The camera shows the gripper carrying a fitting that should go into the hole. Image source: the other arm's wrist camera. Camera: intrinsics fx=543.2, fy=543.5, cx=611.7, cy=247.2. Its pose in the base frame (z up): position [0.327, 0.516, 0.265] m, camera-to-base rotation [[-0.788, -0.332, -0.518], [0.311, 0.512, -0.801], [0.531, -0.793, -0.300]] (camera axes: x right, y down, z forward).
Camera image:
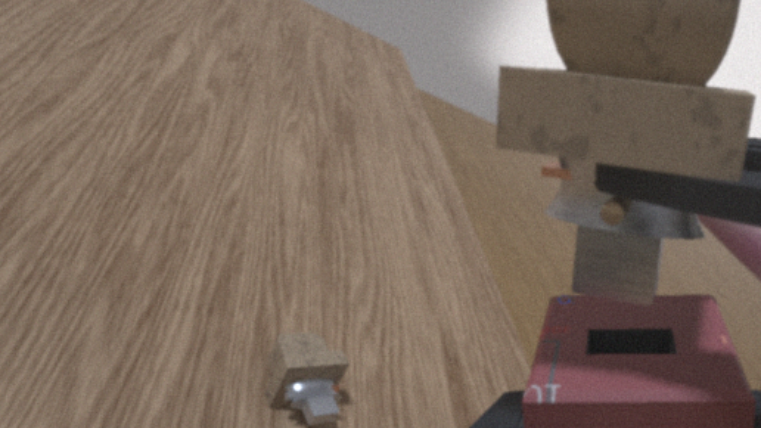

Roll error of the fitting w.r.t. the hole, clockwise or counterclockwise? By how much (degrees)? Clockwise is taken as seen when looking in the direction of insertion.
clockwise, 11°

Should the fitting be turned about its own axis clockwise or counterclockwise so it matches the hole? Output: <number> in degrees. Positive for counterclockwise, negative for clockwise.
11

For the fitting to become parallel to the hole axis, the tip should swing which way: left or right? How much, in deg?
right, 7°

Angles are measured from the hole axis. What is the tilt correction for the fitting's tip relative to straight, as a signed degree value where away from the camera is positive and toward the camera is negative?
+2°

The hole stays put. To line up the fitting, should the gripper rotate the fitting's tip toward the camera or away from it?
Rotate the tip 2° away from the camera.

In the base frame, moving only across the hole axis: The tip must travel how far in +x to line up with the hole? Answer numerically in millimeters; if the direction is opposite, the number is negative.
-2

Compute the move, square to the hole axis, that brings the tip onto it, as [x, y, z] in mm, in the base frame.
[-1.7, 2.0, 1.5]

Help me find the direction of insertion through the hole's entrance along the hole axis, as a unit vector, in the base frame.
[-0.50, 0.21, -0.84]

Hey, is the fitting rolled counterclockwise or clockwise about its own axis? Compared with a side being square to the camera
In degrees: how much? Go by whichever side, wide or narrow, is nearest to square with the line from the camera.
clockwise, 9°

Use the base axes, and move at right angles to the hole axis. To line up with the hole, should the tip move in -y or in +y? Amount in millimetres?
+y, 2 mm

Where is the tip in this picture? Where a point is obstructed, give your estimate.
[615, 292]

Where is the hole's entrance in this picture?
[630, 341]

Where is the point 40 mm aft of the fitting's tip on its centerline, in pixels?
[643, 53]

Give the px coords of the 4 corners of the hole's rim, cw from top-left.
[590, 329], [670, 329], [675, 353], [587, 353]

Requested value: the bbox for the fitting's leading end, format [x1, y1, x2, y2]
[573, 278, 654, 306]

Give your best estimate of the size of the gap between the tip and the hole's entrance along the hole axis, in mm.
9 mm

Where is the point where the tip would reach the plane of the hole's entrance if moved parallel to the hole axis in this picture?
[615, 337]
